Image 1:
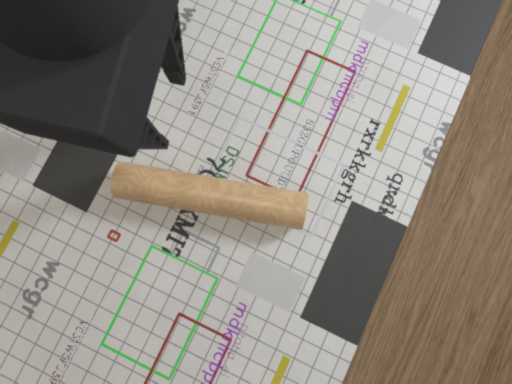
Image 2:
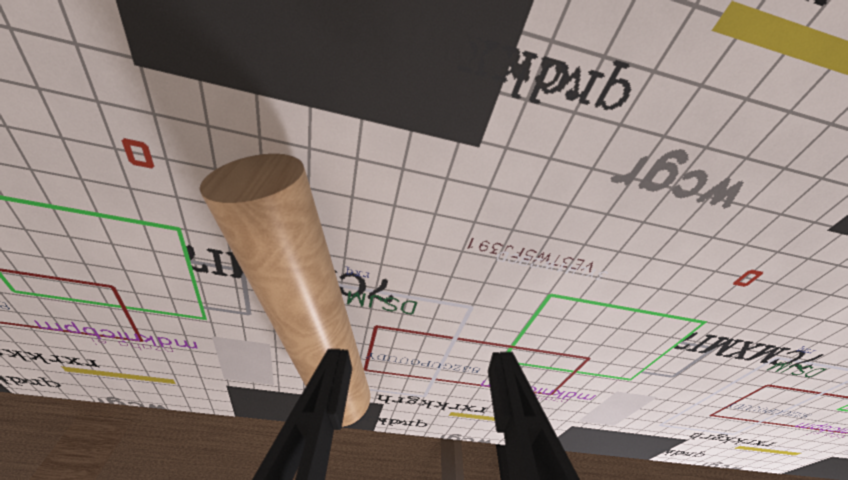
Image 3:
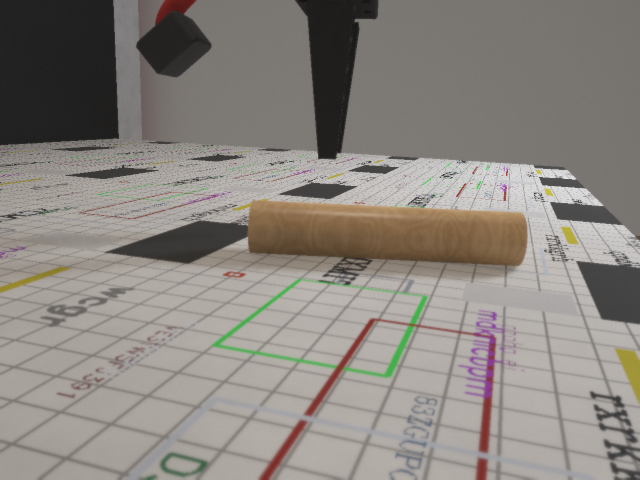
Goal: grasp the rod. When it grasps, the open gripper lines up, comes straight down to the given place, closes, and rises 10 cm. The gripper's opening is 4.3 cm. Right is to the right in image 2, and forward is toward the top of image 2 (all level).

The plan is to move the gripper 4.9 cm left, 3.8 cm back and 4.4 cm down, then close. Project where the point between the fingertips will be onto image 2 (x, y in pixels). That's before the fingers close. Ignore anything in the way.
(321, 317)

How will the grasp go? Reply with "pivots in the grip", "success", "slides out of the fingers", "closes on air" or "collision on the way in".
success
